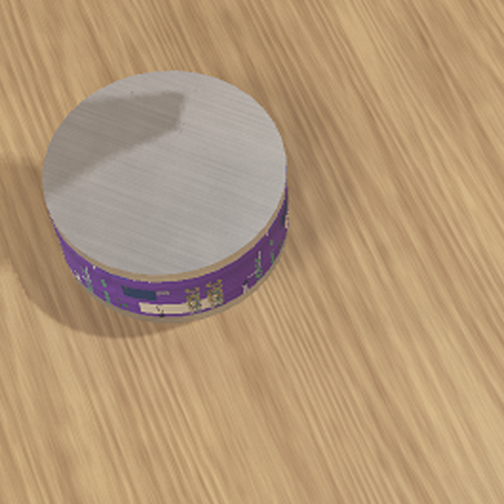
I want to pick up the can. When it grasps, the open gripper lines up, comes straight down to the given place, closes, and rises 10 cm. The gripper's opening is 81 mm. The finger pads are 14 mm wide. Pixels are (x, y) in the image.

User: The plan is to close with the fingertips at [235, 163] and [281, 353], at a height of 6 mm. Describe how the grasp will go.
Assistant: A finger hits the can on the way in.
